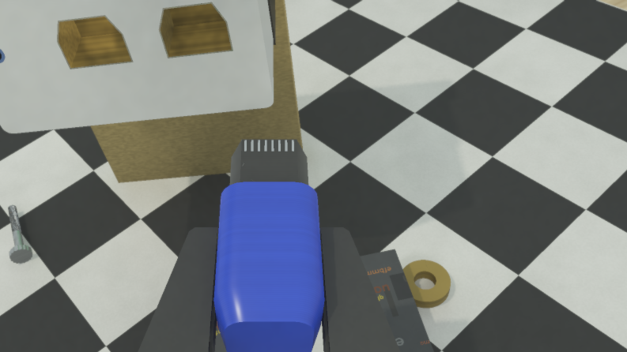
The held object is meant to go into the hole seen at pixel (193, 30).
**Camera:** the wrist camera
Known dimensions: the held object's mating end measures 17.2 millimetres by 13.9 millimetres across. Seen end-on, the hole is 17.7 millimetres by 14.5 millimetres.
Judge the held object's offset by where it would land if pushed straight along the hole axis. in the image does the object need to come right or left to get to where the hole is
left

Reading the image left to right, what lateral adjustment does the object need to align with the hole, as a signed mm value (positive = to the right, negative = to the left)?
-20.6 mm

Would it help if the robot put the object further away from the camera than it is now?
No

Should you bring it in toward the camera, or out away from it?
In toward the camera

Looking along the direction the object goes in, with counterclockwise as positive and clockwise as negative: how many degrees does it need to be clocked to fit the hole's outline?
8°

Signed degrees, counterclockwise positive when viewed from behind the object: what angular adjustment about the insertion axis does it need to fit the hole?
+8

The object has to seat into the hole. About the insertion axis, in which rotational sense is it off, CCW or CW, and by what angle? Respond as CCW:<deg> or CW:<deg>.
CW:8
